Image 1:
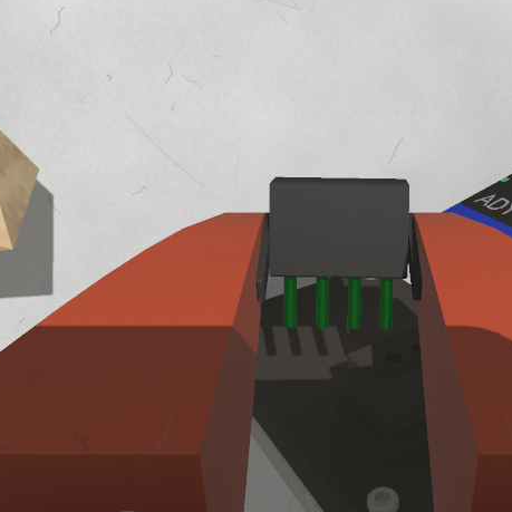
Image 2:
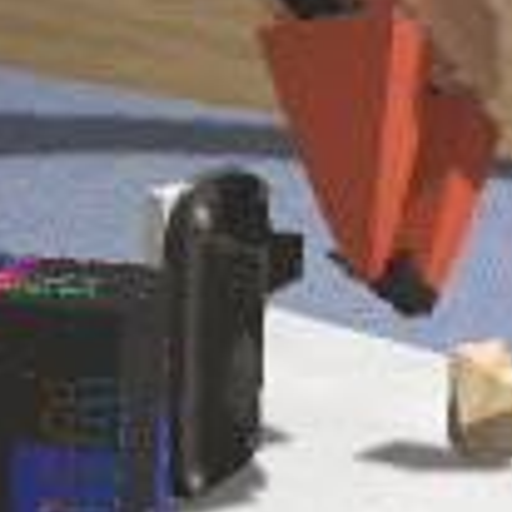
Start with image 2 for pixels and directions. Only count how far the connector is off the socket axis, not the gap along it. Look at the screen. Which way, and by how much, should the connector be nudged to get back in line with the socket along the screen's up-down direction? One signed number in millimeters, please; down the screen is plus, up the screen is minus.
+3 mm

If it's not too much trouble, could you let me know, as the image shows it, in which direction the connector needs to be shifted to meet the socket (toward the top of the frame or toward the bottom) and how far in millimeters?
Toward the bottom of the frame, 3 mm

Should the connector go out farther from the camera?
No

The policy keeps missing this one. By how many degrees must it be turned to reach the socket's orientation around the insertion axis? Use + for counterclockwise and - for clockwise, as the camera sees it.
30°

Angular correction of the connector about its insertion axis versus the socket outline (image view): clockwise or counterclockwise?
counterclockwise

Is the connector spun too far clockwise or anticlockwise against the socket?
clockwise

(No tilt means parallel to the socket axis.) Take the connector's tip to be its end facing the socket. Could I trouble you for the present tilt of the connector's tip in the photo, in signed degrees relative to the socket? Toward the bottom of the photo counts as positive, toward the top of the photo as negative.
-11°

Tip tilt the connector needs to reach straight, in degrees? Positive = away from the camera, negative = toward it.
-9°
